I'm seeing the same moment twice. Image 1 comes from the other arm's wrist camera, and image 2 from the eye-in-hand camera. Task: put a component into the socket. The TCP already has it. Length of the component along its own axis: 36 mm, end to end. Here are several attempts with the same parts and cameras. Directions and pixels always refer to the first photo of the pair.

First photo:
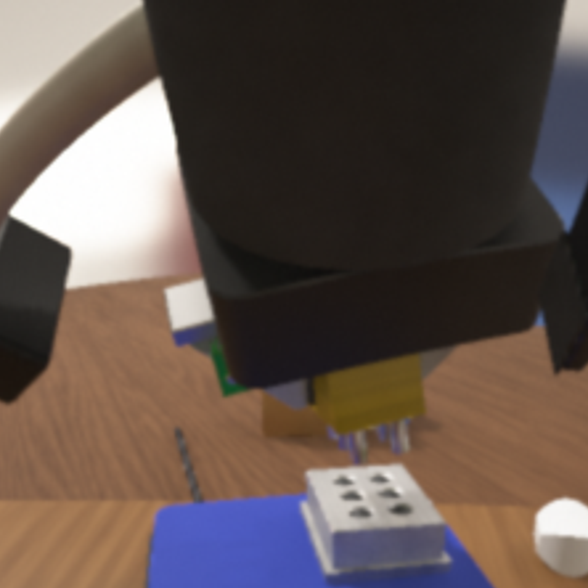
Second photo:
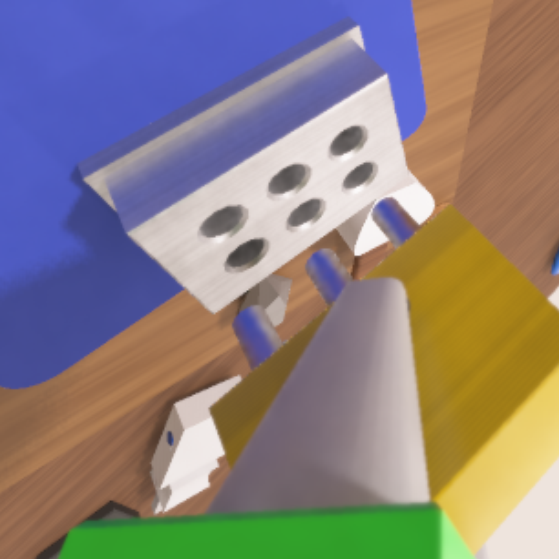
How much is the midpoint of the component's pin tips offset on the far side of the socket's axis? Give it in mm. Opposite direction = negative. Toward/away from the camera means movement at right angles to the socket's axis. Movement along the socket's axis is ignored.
-2.9
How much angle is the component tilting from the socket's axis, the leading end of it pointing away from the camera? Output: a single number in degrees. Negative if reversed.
3
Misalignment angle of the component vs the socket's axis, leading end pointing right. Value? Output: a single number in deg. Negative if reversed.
10

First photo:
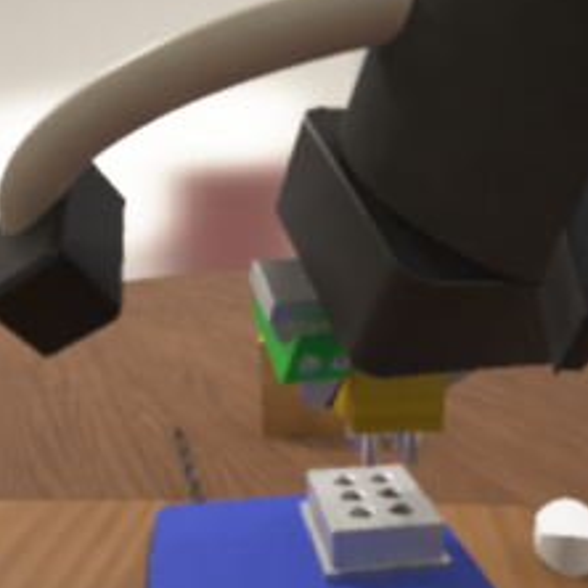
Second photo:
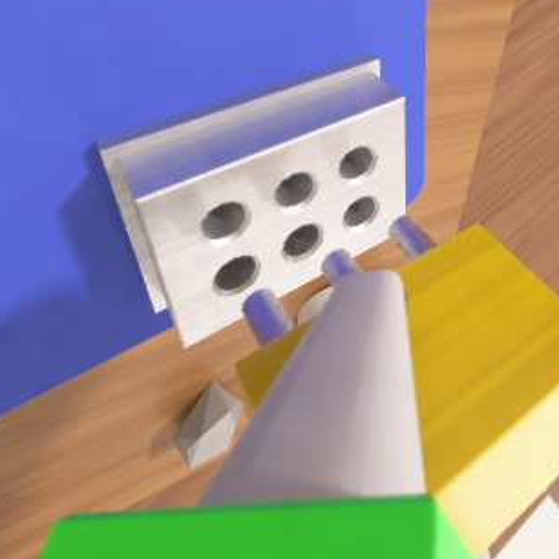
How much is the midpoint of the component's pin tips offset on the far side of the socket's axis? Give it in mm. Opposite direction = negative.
-0.2
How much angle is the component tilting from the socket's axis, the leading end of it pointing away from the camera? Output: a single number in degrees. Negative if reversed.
0
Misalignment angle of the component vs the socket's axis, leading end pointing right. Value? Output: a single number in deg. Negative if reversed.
0

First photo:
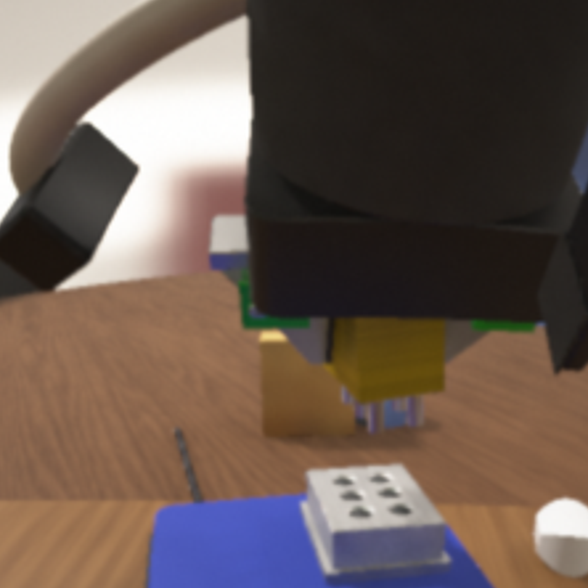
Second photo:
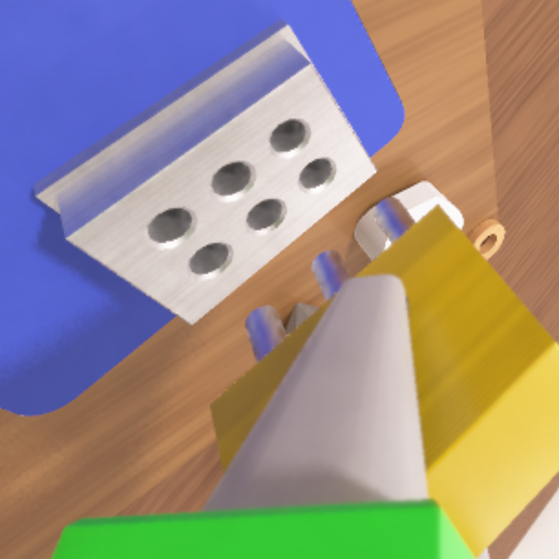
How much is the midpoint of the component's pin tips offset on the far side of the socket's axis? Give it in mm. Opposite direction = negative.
6.0
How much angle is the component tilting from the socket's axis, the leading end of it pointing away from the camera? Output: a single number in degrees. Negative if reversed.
7
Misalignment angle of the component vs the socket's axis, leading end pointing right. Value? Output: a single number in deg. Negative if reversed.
4

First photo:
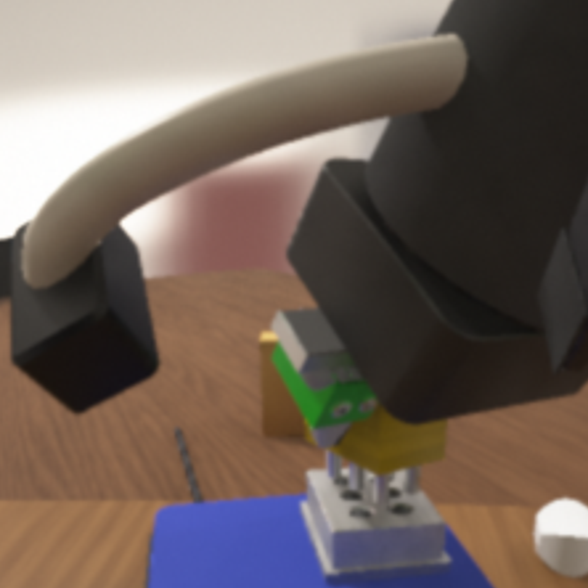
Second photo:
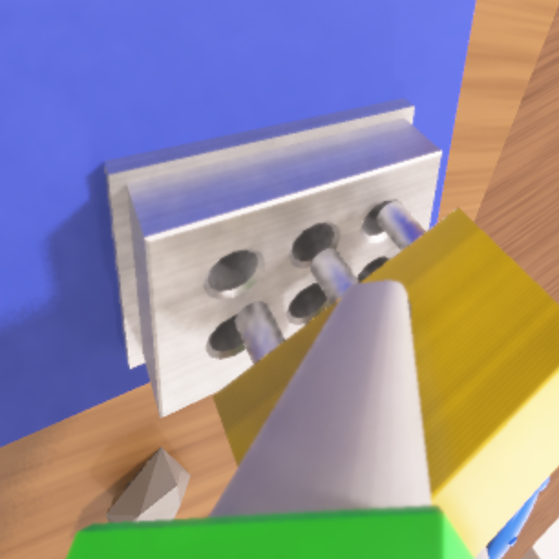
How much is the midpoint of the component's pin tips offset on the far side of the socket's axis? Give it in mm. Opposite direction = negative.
3.1
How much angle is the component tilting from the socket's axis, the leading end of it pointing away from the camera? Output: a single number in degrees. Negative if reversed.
0
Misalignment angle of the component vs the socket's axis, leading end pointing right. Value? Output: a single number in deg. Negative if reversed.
0

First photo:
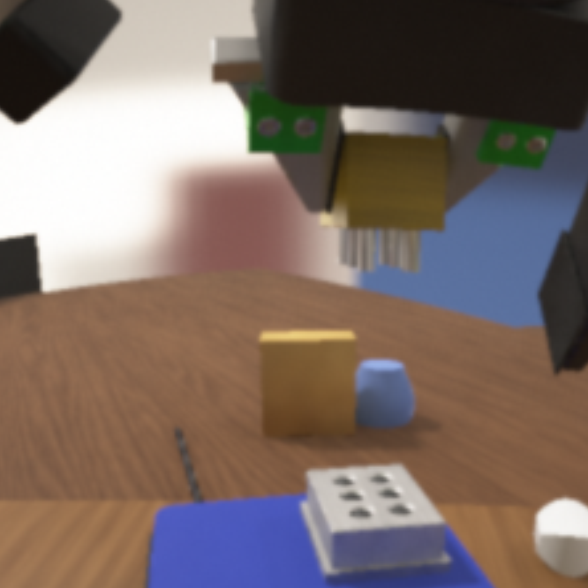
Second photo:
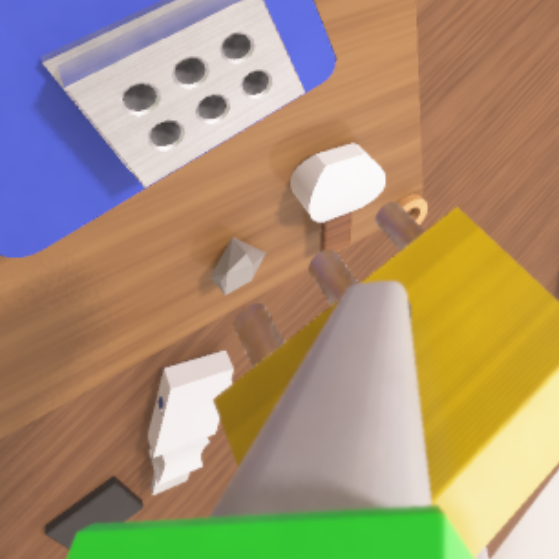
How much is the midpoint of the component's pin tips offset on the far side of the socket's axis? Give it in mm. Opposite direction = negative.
0.0
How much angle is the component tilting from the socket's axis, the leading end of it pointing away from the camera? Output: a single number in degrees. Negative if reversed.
0
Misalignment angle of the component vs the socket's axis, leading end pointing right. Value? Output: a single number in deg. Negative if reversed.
0

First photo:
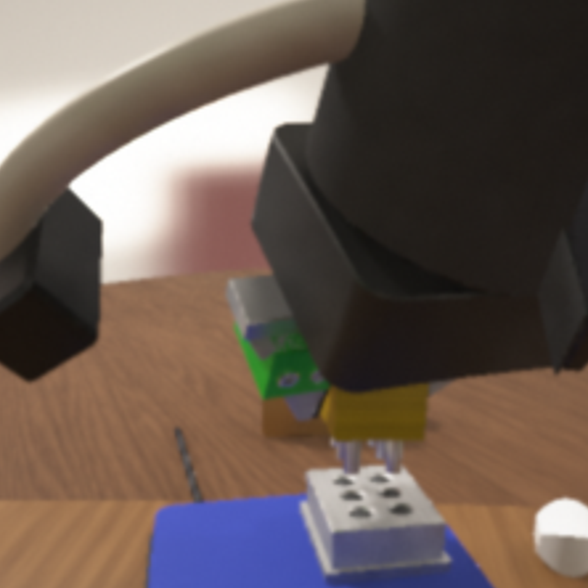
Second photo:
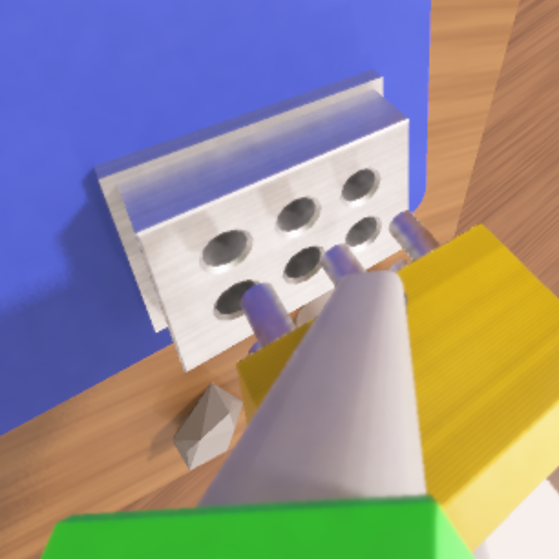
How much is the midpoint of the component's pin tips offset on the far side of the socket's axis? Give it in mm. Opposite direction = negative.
-0.6
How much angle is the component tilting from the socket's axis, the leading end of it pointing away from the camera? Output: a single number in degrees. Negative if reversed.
-1
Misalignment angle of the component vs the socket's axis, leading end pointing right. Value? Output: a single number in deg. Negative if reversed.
-2
